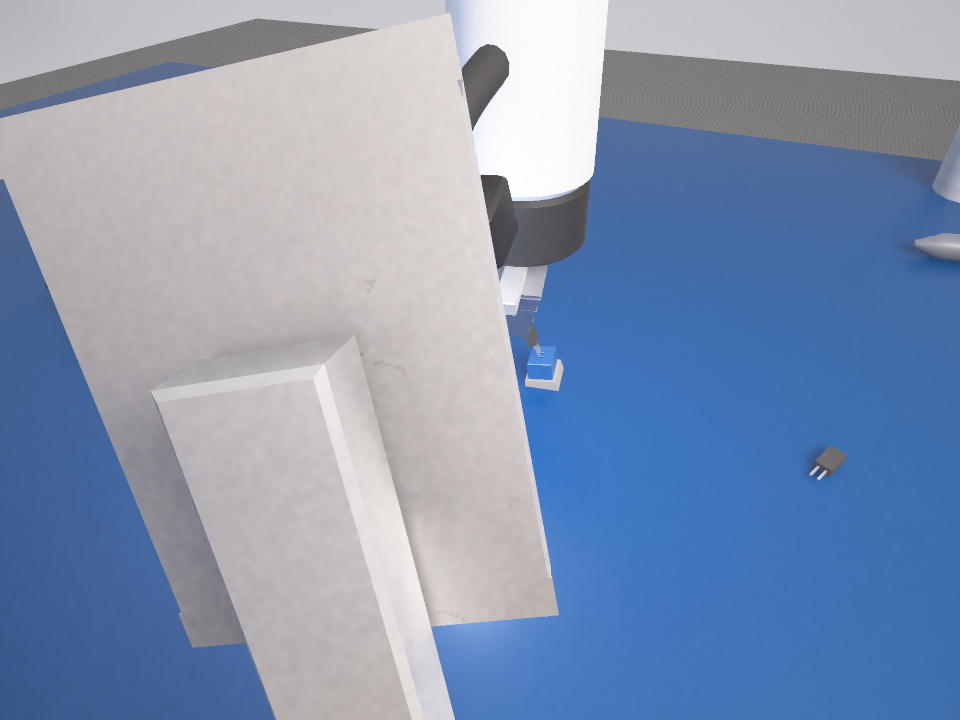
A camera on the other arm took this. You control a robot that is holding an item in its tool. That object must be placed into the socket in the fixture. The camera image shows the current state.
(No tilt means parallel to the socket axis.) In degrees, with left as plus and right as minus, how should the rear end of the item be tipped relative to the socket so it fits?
-18.0°
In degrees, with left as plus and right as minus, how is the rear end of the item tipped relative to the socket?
+18.0°
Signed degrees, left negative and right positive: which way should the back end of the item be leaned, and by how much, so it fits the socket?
+18.0°
